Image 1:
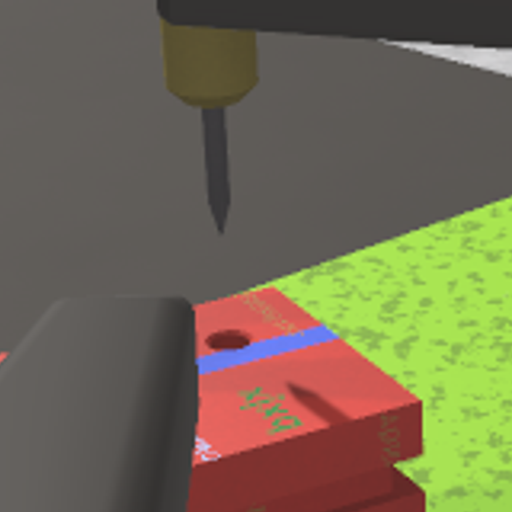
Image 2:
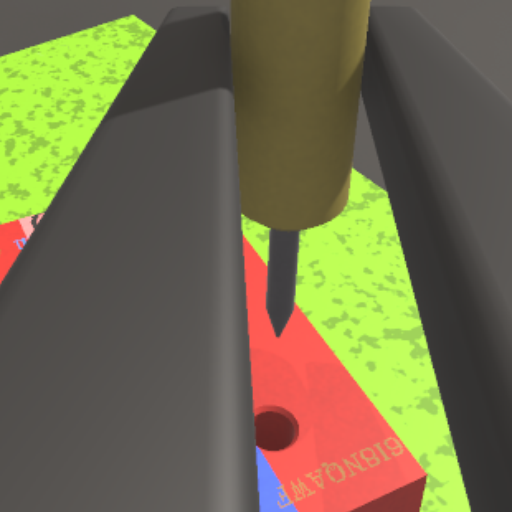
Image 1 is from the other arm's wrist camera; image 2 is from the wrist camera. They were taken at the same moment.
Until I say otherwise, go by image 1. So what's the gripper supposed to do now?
It's lined up and straight, so push it straight in.
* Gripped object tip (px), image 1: (221, 233)
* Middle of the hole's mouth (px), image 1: (229, 340)
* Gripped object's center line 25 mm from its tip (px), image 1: (208, 40)
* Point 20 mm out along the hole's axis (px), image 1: (217, 194)
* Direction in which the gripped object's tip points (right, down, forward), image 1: [0.03, 0.88, 0.47]
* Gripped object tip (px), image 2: (277, 336)
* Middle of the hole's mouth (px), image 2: (271, 428)
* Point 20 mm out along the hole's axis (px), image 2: (280, 299)
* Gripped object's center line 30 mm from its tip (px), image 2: (293, 98)
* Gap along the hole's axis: 1.47 cm
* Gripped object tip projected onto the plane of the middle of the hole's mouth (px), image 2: (271, 428)
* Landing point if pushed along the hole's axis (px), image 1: (229, 340)
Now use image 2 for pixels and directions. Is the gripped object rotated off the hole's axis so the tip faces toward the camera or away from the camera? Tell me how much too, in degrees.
Away, 1°
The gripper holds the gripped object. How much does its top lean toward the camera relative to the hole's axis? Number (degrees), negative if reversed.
1
